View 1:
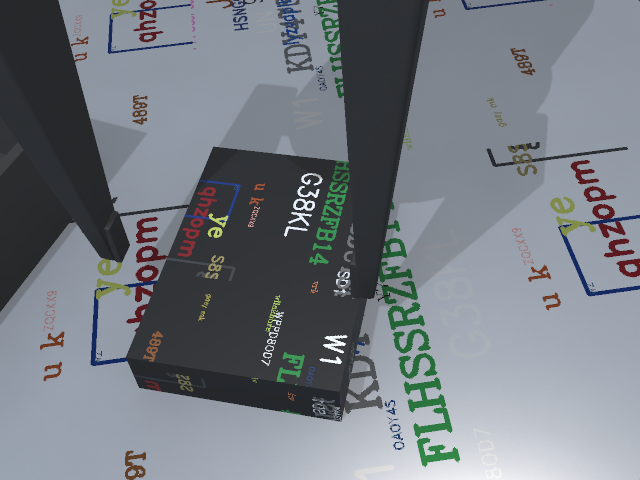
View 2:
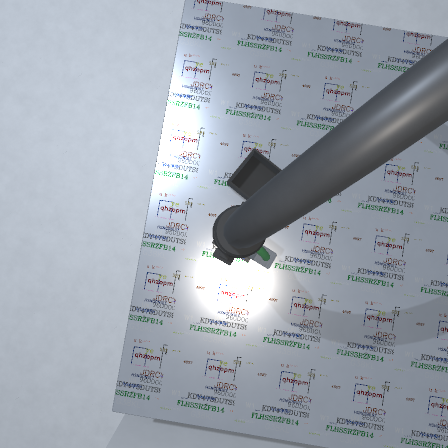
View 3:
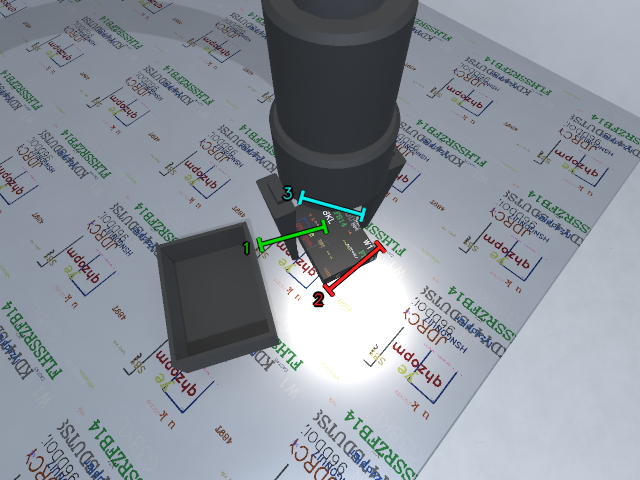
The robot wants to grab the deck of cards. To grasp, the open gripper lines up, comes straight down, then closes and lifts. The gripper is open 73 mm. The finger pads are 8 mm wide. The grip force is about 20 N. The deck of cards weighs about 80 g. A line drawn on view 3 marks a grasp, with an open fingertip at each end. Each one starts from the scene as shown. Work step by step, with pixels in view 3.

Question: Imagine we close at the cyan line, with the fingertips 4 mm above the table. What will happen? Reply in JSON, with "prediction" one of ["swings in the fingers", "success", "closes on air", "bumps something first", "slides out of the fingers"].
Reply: Open fingertips: (301, 197) and (362, 214)
Way in: clear.
The fingers overlap it by 14 mm from their tips.
They meet a corner or a slope.
That's too steep for friction to hold.
Answer: {"prediction": "slides out of the fingers"}

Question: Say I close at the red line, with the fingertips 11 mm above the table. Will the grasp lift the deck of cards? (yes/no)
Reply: Open fingertips: (328, 290) and (380, 246)
Way in: clear.
The fingers overlap it by 7 mm from their tips.
They meet a corner or a slope.
That's too steep for friction to hold.
Answer: no
